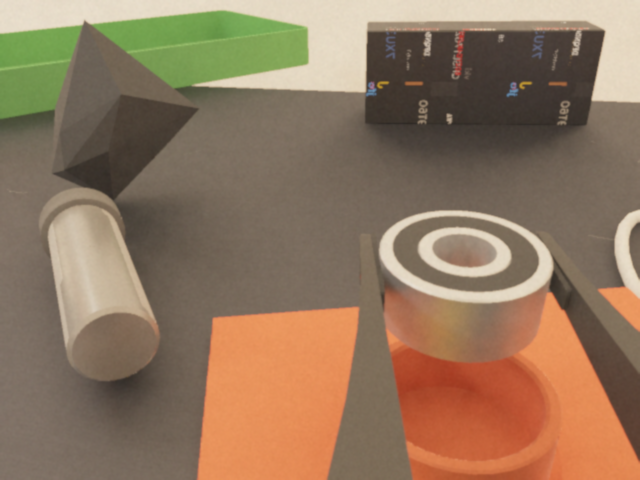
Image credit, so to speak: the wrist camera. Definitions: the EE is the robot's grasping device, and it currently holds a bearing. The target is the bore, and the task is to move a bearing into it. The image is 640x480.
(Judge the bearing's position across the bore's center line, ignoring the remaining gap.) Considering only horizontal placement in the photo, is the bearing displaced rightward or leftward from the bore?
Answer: It's displaced leftward.

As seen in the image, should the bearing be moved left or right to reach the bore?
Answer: Right

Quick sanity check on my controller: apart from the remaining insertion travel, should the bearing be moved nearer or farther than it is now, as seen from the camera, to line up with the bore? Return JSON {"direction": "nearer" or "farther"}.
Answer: {"direction": "nearer"}

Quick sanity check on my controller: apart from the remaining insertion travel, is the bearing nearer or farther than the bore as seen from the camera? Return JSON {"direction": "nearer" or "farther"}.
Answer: {"direction": "farther"}

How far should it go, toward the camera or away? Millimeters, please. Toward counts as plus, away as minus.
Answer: +9.2 mm

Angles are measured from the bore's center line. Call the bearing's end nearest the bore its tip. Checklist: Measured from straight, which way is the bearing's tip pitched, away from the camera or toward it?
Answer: The tip is pitched 3° away from the camera.

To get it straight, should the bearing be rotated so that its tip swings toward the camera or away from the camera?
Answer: Toward the camera
